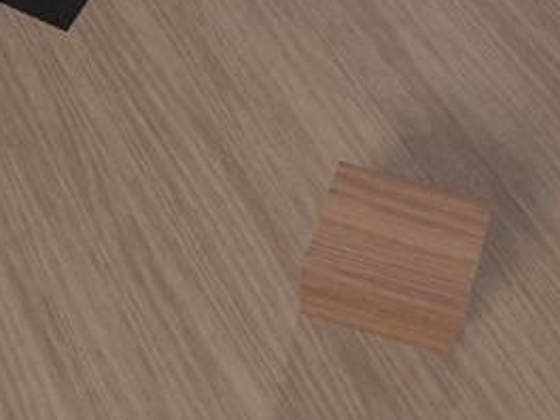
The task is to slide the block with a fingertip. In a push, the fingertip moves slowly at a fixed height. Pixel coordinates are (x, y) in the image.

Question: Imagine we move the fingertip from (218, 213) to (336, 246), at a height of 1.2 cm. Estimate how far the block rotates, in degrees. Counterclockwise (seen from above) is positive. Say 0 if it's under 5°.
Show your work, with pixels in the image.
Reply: In the image, it goes mostly right.
The center of mass is at (393, 259).
The push's line passes through the center of mass.
Pushing right, through the center of mass, slides it with almost no turn.
Answer: 0
